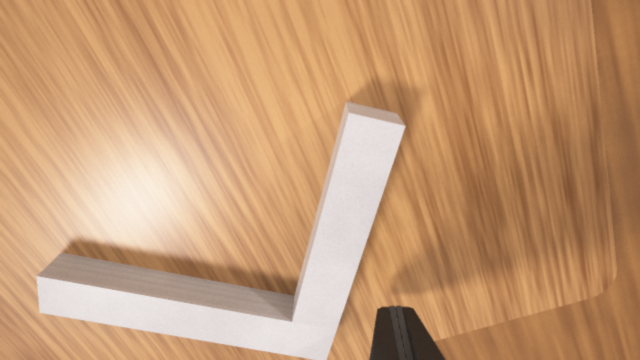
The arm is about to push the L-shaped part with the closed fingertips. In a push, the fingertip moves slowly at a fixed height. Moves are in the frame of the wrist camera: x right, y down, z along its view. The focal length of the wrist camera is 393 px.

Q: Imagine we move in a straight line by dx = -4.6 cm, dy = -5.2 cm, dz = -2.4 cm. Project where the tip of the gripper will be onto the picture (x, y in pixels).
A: (264, 175)

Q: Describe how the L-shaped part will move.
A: It slides, and turns counterclockwise by about 35° (seen from above).
